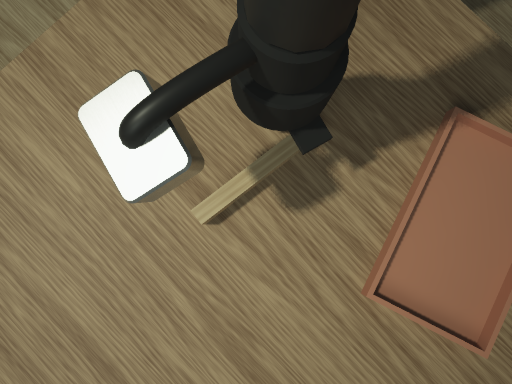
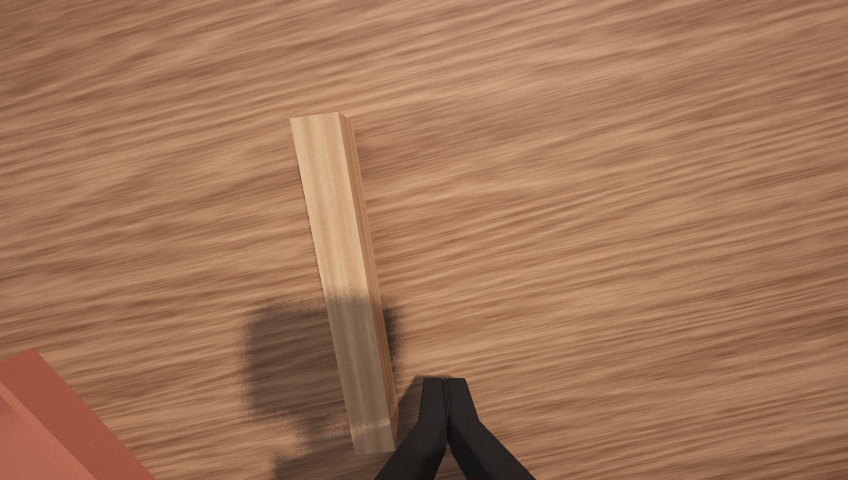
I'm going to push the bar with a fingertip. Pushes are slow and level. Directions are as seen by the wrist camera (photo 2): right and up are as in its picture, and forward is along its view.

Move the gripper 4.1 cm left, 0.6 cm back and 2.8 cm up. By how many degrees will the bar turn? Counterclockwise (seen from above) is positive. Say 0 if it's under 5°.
-21
